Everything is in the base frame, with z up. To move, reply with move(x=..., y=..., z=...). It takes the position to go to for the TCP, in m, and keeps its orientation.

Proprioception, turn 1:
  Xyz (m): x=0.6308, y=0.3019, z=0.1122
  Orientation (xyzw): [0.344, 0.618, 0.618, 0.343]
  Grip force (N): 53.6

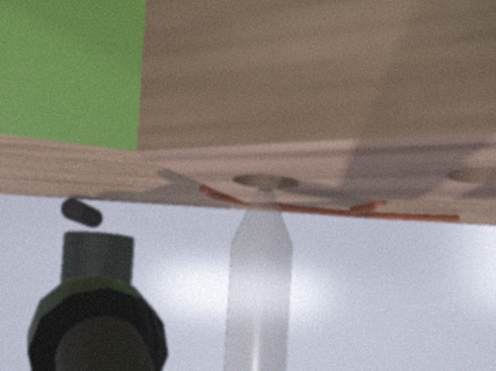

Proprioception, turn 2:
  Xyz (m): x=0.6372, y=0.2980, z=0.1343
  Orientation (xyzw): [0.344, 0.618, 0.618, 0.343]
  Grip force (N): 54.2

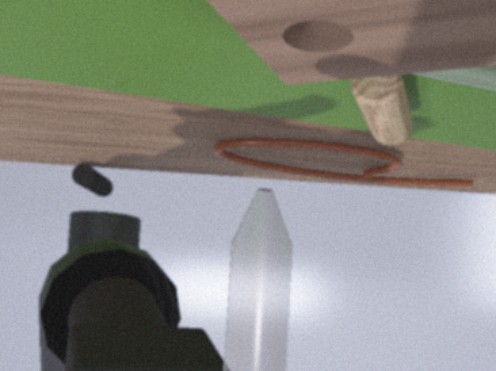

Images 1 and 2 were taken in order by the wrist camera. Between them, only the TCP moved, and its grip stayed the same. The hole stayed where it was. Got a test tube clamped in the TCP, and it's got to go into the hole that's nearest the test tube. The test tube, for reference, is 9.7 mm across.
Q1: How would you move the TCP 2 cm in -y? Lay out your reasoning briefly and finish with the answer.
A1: Now at x=0.6372, y=0.2980, z=0.1343
Move by x=0.0000, y=-0.0200, z=0.0000
x: 0.6372 + 0.0000 = 0.6372
y: 0.2980 - 0.0200 = 0.2780
z: 0.1343 + 0.0000 = 0.1343
=> move(x=0.6372, y=0.2780, z=0.1343)
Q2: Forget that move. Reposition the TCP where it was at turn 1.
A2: move(x=0.6308, y=0.3019, z=0.1122)
